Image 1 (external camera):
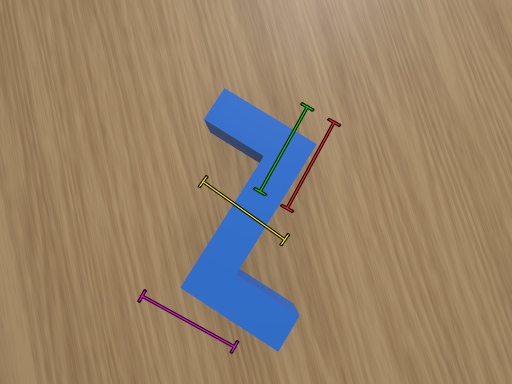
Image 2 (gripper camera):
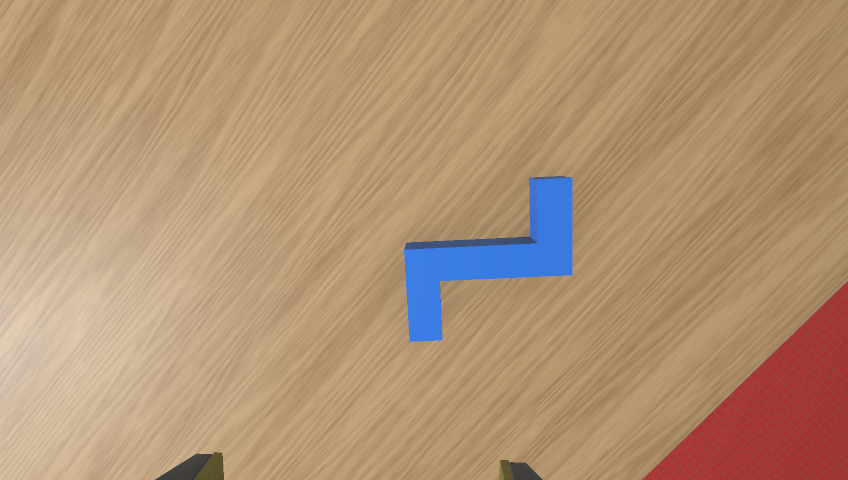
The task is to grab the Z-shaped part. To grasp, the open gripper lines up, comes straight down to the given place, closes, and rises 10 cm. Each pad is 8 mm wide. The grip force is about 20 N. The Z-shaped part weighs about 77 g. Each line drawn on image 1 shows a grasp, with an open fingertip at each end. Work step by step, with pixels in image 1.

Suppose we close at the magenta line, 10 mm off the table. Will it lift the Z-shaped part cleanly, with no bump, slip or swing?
Open fingertips: [142, 296] and [234, 346]
Way in: clear.
Between the pads: nothing. They close 11 mm to the side of it.
Answer: No.
